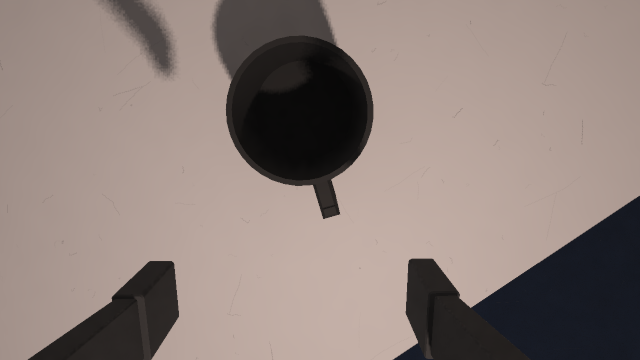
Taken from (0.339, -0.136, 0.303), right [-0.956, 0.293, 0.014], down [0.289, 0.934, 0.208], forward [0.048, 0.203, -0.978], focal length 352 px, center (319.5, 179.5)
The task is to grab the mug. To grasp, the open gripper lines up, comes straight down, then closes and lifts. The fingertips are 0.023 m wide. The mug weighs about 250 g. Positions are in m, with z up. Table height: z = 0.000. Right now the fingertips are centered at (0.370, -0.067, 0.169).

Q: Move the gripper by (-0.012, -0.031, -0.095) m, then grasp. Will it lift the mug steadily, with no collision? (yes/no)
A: yes

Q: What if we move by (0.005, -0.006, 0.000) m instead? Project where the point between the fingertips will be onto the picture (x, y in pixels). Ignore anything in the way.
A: (277, 279)

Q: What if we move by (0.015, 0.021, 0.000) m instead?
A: (274, 340)

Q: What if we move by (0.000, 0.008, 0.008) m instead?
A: (297, 317)
